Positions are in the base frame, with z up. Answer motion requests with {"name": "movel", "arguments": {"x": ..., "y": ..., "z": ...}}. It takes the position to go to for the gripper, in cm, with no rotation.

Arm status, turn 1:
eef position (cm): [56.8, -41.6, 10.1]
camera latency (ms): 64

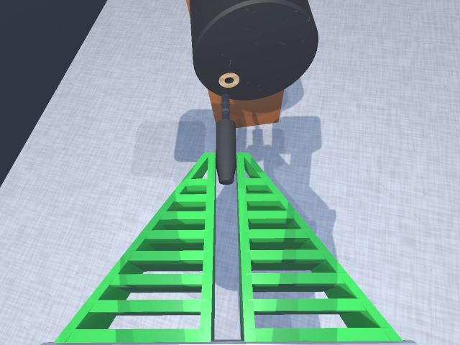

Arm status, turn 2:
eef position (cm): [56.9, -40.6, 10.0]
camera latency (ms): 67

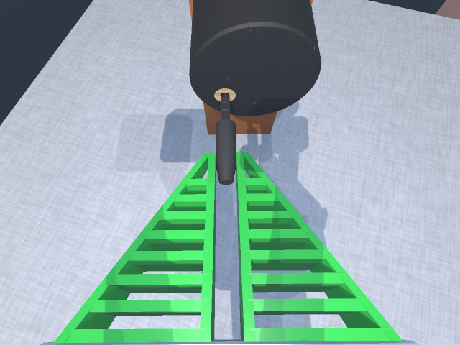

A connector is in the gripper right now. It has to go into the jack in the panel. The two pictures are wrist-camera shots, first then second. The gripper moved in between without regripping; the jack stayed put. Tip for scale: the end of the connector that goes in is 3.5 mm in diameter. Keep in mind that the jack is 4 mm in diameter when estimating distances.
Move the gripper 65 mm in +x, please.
{"name": "movel", "arguments": {"x": 63.4, "y": -40.6, "z": 10.0}}

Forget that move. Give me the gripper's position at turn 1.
[56.8, -41.6, 10.1]

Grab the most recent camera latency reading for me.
67 ms

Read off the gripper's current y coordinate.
-40.6 cm
